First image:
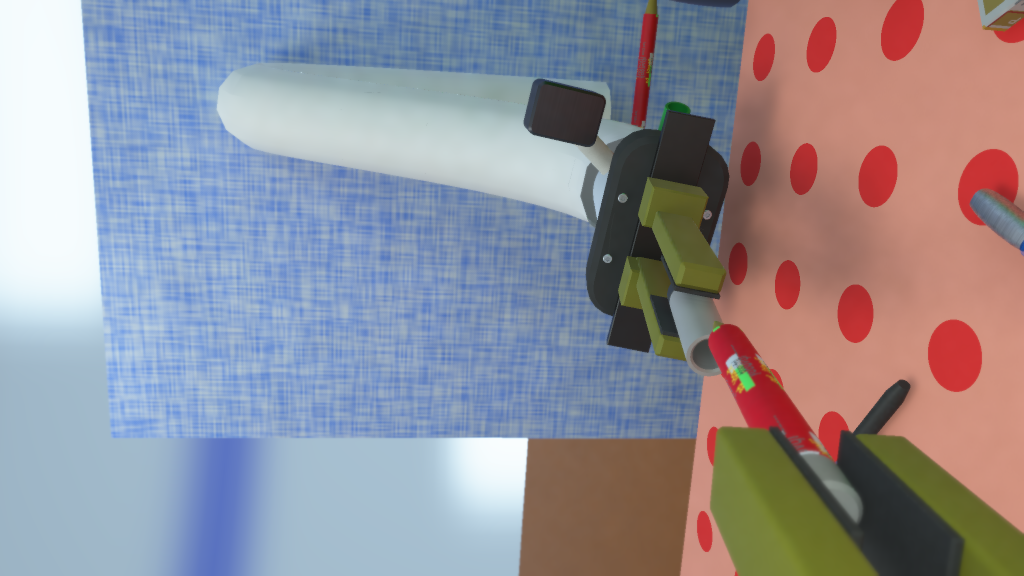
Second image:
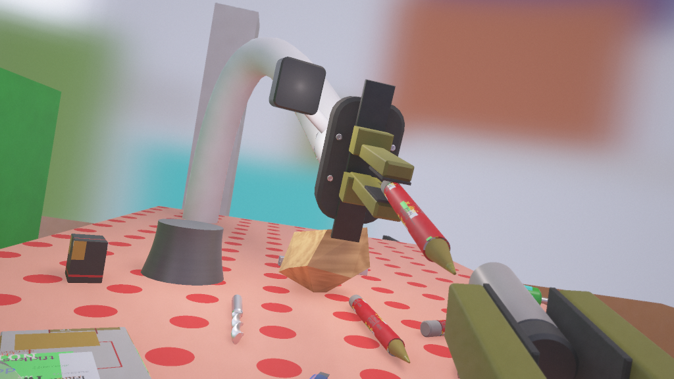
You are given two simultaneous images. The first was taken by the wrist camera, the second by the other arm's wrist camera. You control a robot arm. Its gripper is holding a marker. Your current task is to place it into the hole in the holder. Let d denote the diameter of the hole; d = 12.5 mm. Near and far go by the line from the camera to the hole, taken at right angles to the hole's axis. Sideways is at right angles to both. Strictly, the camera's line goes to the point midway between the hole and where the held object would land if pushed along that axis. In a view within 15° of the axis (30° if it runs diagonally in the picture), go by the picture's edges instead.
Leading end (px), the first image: [715, 322]
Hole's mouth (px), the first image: [710, 355]
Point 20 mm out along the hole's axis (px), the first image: [721, 385]
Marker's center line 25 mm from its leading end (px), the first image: [728, 343]
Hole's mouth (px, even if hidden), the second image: [492, 284]
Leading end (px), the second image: [454, 273]
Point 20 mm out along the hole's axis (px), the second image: [481, 266]
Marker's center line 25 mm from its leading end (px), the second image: [435, 247]
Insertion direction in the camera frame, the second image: [-0.10, 0.17, -0.98]
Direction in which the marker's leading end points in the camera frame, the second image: [0.08, 0.26, -0.96]
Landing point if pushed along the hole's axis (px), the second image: [455, 274]
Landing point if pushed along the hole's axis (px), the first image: [714, 320]
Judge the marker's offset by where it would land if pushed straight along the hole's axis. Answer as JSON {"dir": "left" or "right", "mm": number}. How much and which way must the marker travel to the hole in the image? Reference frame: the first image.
{"dir": "left", "mm": 6}
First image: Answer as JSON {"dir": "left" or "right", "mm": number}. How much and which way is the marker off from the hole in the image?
{"dir": "right", "mm": 6}
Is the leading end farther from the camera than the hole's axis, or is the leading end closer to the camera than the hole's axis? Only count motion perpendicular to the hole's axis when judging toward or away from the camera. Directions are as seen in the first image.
Closer
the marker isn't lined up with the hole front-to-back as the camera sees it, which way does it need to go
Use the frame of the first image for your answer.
back, away from the camera
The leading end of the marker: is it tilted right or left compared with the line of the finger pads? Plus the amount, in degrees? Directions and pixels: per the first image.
3.0° right
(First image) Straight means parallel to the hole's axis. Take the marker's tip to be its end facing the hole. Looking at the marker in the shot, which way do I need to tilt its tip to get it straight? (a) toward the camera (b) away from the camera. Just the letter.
a
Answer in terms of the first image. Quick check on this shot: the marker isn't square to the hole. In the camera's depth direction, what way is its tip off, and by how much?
Away from the camera, 11.4°
